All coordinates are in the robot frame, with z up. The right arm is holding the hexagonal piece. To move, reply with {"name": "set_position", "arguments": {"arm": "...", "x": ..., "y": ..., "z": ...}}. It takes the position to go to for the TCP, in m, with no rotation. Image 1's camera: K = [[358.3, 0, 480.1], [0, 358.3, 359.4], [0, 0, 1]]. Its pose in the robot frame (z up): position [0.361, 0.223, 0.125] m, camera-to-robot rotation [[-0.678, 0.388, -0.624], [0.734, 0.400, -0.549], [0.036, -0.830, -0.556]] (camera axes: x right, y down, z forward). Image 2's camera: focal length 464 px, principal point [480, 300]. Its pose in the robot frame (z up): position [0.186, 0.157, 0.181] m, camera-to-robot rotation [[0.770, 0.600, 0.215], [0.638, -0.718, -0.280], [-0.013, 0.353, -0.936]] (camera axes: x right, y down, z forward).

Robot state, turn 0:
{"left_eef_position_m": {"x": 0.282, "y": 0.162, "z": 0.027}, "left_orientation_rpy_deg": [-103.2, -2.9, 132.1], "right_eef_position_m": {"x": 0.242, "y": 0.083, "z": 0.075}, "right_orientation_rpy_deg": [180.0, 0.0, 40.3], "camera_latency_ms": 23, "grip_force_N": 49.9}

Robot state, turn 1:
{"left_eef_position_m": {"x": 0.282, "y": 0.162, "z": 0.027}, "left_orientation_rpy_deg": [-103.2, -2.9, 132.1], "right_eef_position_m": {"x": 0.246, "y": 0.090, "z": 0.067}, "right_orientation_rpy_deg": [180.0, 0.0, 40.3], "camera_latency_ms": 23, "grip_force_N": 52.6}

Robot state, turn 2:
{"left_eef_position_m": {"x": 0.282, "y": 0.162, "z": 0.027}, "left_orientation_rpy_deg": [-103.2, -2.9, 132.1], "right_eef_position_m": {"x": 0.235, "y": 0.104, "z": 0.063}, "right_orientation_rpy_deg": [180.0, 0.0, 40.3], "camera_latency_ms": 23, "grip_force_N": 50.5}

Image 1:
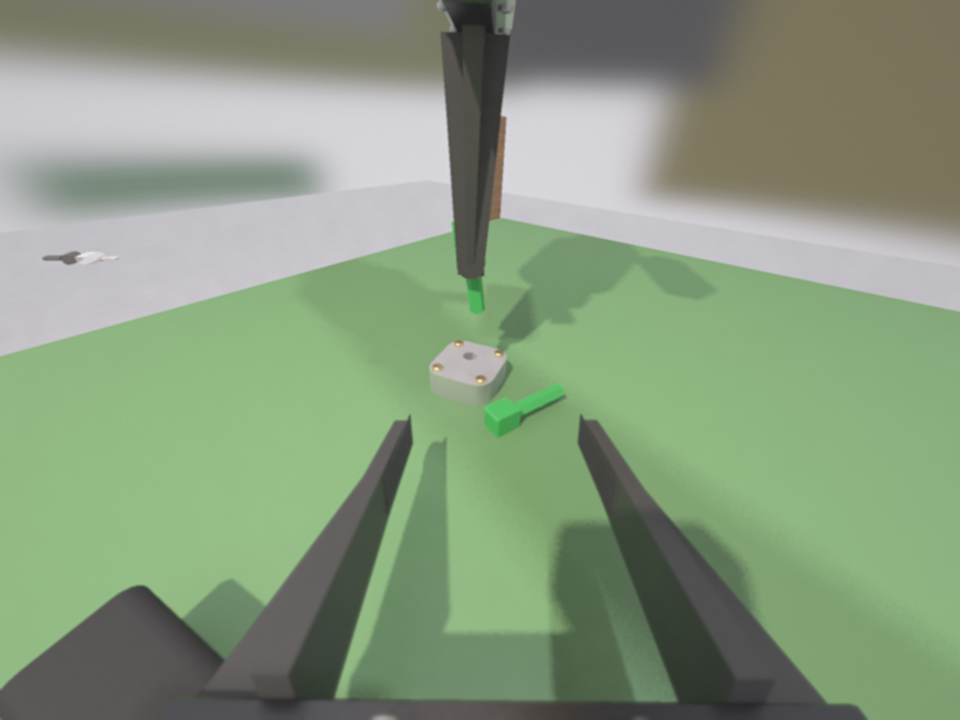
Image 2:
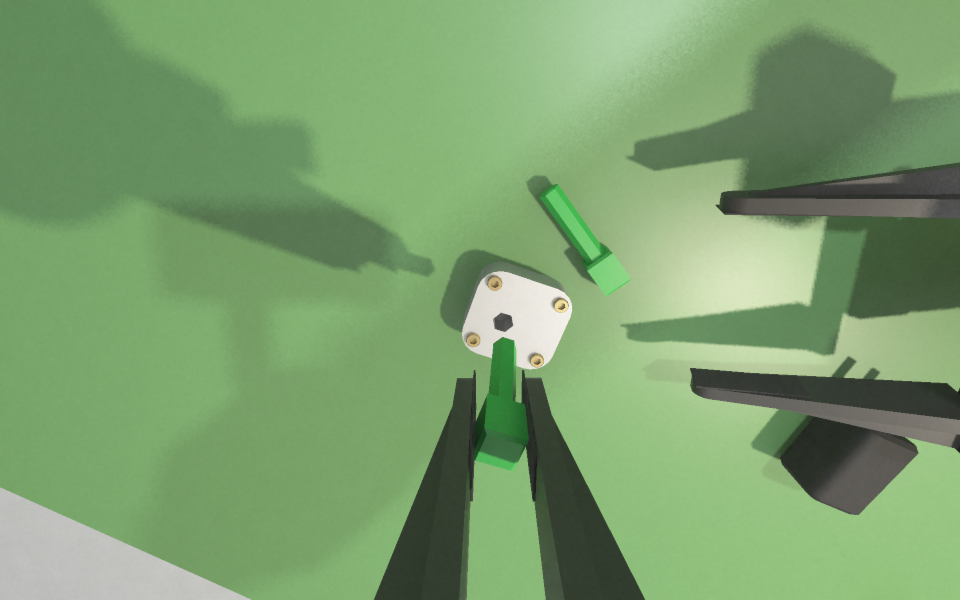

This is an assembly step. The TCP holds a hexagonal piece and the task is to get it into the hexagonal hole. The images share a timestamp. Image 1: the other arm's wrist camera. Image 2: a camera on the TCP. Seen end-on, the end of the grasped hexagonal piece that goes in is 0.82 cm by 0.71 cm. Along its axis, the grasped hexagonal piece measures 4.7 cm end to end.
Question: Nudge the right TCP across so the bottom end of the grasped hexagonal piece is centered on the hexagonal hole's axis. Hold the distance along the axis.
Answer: {"name": "set_position", "arguments": {"arm": "right", "x": 0.238, "y": 0.101, "z": 0.063}}
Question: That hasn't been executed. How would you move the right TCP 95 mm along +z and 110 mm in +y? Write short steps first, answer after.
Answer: Now at {"x": 0.235, "y": 0.104, "z": 0.063}
Move by {"x": 0.000, "y": 0.110, "z": 0.095}
x: 0.235 + 0.000 = 0.235
y: 0.104 + 0.110 = 0.214
z: 0.063 + 0.095 = 0.158
So: {"name": "set_position", "arguments": {"arm": "right", "x": 0.235, "y": 0.214, "z": 0.158}}
